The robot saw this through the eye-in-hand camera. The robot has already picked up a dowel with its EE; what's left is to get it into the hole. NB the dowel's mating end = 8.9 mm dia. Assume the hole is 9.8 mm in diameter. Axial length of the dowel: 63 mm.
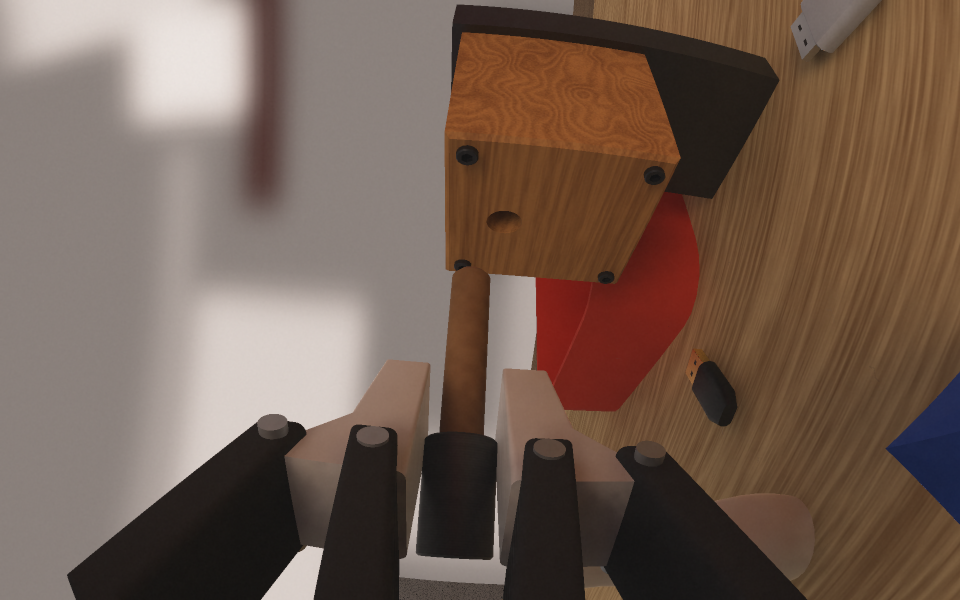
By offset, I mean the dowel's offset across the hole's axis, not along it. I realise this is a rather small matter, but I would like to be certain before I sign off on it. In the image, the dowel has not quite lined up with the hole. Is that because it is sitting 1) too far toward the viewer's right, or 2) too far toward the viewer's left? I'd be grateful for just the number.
2
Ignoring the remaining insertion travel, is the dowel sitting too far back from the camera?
No.
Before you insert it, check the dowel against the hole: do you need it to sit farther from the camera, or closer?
Farther
